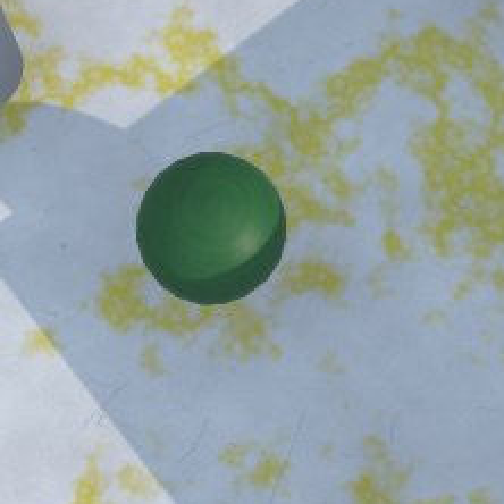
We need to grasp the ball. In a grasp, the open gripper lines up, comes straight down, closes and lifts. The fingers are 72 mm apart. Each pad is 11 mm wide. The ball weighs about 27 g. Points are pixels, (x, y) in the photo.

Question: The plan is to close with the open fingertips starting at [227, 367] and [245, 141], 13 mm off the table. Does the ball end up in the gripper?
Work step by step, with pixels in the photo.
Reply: Way in: clear.
The fingers overlap it by 31 mm from their tips.
Width at the pads: 43 mm
Once gripped, the pads press on it about 10° from head-on.
Weight: about 27 g
Center of mass: [211, 230], 9 mm horizontally from the middle of where it's gripped
The pads can hold that.
Answer: Yes
